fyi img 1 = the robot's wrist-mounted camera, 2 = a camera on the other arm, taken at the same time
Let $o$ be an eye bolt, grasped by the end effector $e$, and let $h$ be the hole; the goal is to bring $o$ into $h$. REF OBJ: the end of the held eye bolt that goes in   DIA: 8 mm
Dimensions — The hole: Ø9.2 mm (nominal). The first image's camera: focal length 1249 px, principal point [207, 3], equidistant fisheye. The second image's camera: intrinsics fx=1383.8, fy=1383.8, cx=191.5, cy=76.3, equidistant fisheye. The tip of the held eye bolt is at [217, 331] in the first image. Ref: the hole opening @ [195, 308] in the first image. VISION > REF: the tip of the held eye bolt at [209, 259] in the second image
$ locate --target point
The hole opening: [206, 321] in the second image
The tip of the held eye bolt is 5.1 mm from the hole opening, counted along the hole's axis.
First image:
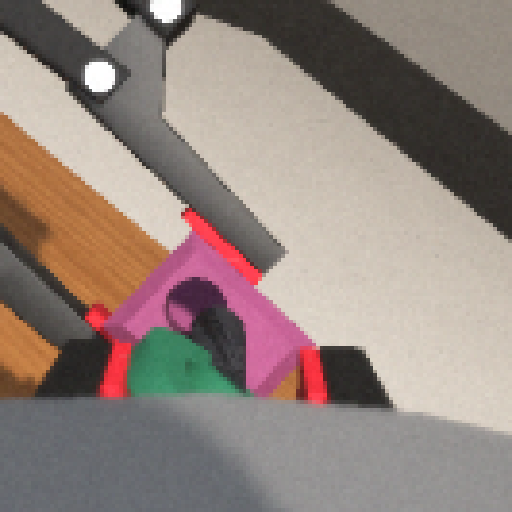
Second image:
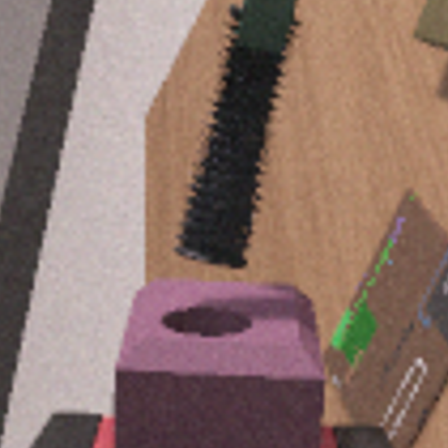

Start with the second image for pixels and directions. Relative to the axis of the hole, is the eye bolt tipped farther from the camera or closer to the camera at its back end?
Farther
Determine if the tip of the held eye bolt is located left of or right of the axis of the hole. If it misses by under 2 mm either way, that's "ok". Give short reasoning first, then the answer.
Tip at [209, 259], hole at [206, 321]
Gap along the axis ≈ 5.1 mm
Pushed straight in, it lands at [207, 308]
Its miss has a component of 0.5 px right
Scale that way ≈ 9.96 px/mm
Offset = 0.5 / 9.96 = 0.1 mm
=> ok
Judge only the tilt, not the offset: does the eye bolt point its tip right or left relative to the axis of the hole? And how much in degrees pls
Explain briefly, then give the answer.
Tip at [209, 259]
20 mm back along its center line: [253, 66]
If it were straight, that would be at [217, 63]
The difference has a component of 36.5 px right
At about 10.04 px/mm, that's 36.5 / 10.04 = 3.6 mm
Its back end leans asin(3.6 / 20) = 10° that way, so its tip points left
=> 10° left
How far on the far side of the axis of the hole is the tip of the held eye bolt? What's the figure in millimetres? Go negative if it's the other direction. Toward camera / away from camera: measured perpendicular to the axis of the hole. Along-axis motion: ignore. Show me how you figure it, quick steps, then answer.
Tip at [209, 259], hole at [206, 321]
Gap along the axis ≈ 5.1 mm
Pushed straight in, it lands at [207, 308]
Its miss has a component of 13.4 px farther from the camera
Scale that way ≈ 3.02 px/mm
Offset = 13.4 / 3.02 = 4.4 mm
=> 4.4
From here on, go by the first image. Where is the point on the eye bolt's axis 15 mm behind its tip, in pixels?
[216, 365]
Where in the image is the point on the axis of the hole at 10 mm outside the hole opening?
[194, 312]
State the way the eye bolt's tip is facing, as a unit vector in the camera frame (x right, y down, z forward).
[0.02, -0.04, 1.00]
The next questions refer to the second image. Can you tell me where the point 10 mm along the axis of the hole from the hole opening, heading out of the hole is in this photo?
[210, 223]
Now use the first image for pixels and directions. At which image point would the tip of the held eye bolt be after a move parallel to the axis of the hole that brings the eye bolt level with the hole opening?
[217, 329]
